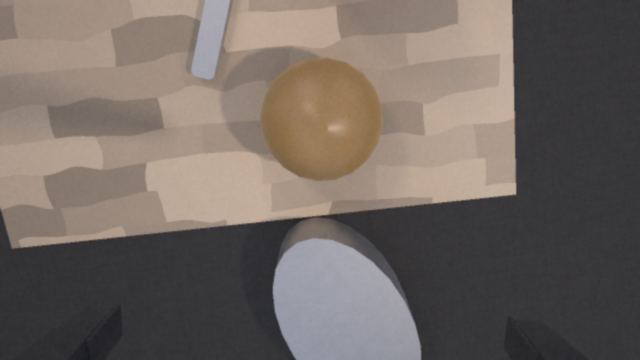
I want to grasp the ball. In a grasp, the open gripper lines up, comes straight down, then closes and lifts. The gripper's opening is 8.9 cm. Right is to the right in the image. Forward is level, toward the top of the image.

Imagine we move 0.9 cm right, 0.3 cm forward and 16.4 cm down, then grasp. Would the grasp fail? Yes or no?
Yes
